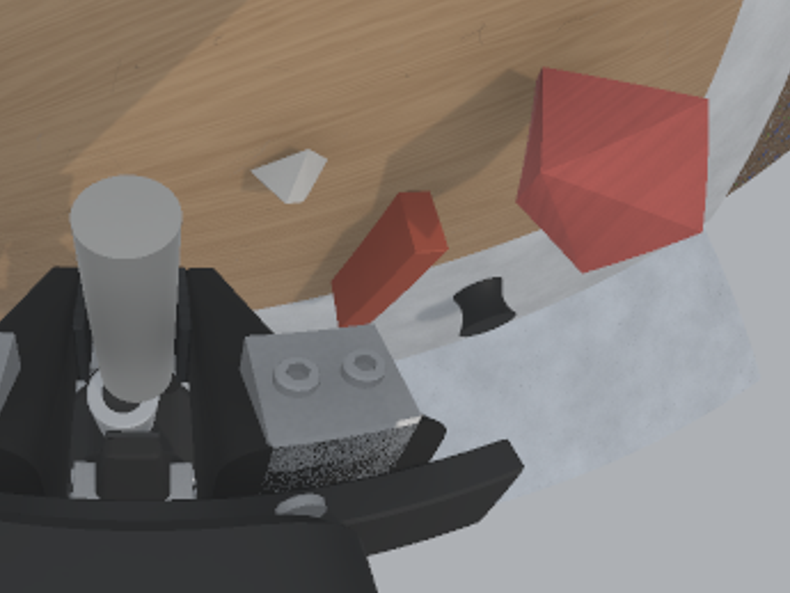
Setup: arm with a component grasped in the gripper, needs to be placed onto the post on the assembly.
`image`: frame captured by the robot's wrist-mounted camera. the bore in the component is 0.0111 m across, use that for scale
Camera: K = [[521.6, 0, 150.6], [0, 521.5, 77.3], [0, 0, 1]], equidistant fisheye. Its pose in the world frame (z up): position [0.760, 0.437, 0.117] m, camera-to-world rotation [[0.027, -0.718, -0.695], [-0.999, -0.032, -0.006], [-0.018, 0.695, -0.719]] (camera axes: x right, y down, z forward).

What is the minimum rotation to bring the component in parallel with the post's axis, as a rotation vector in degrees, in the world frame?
[0, -10, -2]
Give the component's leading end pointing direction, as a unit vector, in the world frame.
[-0.98, -0.04, 0.17]
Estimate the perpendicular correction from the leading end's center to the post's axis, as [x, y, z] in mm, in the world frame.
[0.0, 3.3, 0.0]
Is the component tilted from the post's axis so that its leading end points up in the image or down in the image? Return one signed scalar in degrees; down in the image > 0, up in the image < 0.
10
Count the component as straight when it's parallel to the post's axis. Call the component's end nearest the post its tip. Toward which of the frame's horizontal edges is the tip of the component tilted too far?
Toward the bottom edge
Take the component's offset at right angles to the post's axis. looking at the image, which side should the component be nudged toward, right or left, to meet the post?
left
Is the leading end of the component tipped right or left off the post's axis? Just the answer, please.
Right
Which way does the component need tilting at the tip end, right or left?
Left
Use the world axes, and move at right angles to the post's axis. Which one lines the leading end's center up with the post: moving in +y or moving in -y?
+y
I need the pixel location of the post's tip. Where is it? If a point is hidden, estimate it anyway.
(121, 382)
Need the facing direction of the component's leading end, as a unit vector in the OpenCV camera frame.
[0.01, 0.83, 0.56]
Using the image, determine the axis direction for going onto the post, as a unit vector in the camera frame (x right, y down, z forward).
[-0.03, 0.72, 0.69]
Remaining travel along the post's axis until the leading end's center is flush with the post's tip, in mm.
Hard to tell from nearly end-on: roughly 5 to 19 mm. A look from the side would settle it.
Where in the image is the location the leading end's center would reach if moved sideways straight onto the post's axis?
(120, 370)
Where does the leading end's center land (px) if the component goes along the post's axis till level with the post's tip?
(136, 383)
